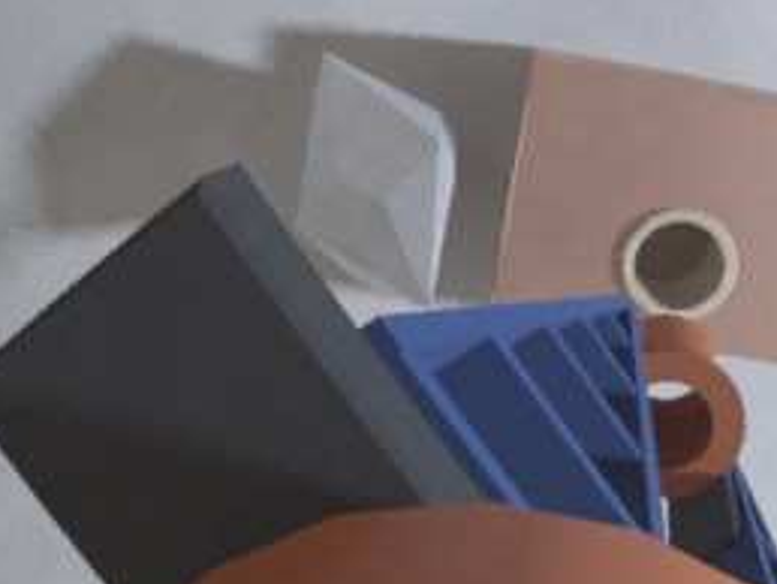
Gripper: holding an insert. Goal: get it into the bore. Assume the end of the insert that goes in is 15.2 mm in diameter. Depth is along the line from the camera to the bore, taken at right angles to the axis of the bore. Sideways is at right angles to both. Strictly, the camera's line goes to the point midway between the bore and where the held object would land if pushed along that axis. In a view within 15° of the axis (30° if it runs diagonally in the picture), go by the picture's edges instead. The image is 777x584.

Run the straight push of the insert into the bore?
No. Tilt the insert's tail end 4.3 degrees right and 4.3 degrees farther from the camera, pivoting on its tip. Move the insert 8.2 mm right and 2.1 mm closer to the camera. Then slide it straight in.
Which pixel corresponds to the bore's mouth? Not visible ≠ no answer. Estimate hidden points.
(679, 266)
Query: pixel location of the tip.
(665, 361)
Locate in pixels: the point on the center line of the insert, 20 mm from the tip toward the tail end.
(666, 401)
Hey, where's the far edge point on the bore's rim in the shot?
(695, 307)
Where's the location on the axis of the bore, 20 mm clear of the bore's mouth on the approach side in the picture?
(693, 295)
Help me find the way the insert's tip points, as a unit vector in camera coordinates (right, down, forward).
[0.00, -0.31, 0.95]
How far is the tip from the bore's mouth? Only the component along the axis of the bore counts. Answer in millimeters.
40.0 mm
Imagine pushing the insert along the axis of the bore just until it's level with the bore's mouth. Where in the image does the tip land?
(642, 292)
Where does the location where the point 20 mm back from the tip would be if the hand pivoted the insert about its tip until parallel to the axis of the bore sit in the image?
(681, 407)
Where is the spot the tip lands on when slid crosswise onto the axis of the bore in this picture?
(710, 329)
